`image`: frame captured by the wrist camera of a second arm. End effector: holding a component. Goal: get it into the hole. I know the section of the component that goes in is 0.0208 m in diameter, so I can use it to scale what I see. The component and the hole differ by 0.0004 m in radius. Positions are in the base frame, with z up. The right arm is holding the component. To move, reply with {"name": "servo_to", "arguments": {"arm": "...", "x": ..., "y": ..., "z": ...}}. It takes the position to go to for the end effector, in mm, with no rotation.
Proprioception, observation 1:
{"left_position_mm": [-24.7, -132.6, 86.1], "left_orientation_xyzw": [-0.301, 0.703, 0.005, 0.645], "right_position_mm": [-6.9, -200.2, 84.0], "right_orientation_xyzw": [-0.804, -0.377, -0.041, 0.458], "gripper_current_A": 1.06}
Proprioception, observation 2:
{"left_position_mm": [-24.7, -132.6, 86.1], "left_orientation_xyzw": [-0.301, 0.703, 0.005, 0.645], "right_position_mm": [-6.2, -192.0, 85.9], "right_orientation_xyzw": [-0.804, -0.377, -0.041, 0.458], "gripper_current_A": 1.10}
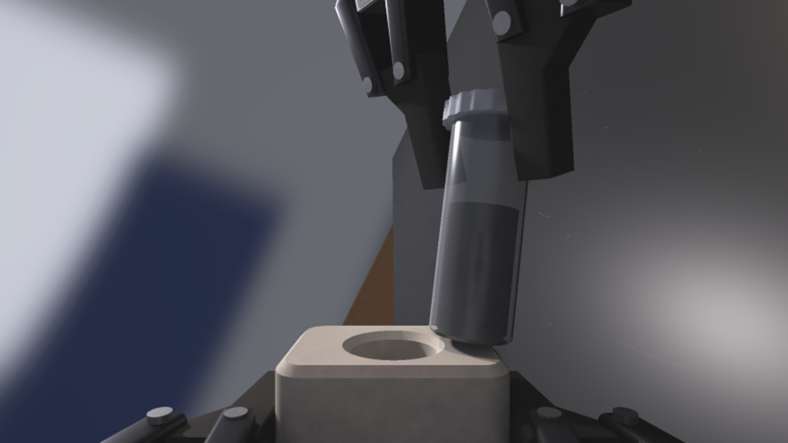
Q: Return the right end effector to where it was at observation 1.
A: {"name": "servo_to", "arguments": {"arm": "right", "x": -6.9, "y": -200.2, "z": 84.0}}
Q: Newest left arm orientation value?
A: [-0.301, 0.703, 0.005, 0.645]
